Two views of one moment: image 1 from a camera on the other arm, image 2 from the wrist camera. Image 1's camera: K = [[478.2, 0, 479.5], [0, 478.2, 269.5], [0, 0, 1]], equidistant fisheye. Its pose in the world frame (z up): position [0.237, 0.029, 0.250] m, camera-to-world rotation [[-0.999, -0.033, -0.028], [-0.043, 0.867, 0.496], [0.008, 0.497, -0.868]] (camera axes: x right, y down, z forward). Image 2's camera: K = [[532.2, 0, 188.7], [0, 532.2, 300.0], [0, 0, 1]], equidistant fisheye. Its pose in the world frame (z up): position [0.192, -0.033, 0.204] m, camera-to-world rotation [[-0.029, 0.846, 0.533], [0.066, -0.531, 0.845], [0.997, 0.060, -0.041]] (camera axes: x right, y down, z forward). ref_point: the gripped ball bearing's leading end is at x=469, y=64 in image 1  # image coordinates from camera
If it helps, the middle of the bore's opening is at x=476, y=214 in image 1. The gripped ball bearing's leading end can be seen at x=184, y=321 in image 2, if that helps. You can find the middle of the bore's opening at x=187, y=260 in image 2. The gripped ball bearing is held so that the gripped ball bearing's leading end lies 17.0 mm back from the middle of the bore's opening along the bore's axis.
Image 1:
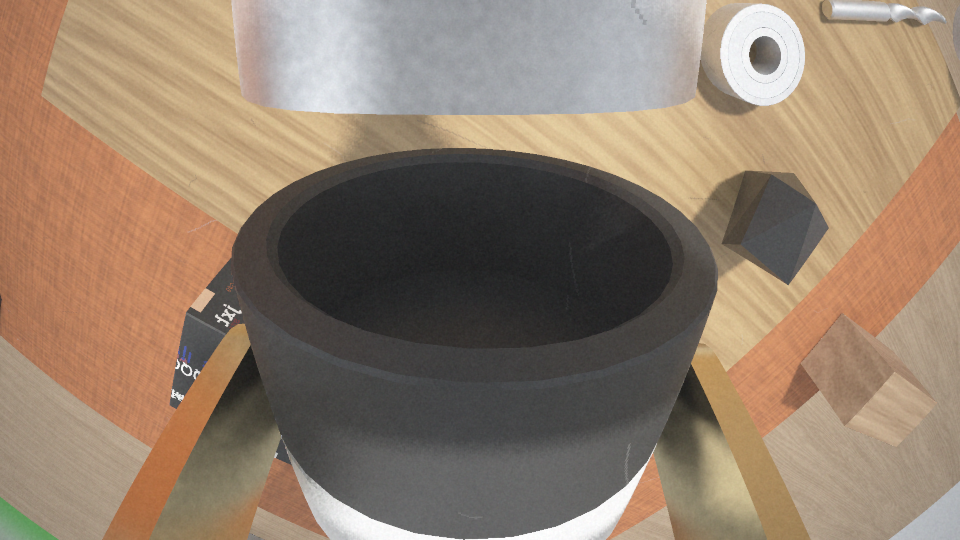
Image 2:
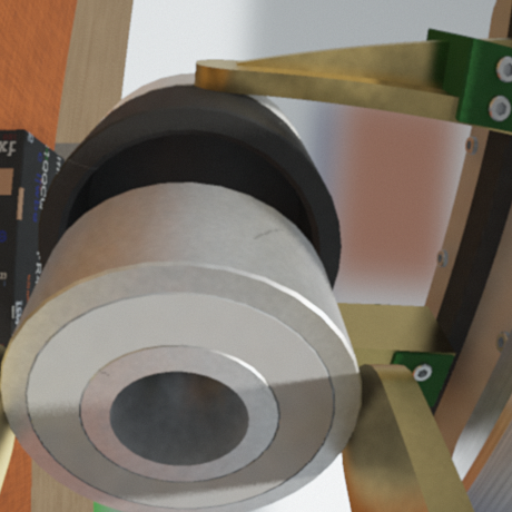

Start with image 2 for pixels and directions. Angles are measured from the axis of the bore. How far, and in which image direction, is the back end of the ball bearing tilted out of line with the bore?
2° to the right
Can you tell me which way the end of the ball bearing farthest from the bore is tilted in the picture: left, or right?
Right
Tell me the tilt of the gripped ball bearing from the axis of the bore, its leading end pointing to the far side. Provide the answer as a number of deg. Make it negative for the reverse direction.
-2
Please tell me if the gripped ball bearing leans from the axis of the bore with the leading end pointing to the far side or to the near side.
near side
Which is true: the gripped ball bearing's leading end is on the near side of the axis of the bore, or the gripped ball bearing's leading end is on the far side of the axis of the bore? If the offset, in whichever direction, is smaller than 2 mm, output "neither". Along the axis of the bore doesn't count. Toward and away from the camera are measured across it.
neither
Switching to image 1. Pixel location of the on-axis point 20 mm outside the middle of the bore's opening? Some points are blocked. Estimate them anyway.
x=485, y=35
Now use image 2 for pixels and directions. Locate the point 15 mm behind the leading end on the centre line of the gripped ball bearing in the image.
x=180, y=389
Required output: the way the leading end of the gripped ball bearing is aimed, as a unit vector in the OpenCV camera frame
[0.02, -0.56, 0.83]
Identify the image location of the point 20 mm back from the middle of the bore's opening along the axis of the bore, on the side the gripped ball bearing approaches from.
x=180, y=324
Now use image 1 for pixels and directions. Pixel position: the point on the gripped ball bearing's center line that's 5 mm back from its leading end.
x=469, y=16
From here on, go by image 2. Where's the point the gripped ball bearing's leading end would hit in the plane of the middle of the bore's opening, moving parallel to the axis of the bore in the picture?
x=189, y=267
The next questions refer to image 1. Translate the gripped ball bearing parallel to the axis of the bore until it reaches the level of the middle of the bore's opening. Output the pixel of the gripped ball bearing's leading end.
x=463, y=215
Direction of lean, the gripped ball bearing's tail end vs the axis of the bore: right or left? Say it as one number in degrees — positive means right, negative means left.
-2
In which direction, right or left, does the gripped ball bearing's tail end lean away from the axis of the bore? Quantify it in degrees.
2° left
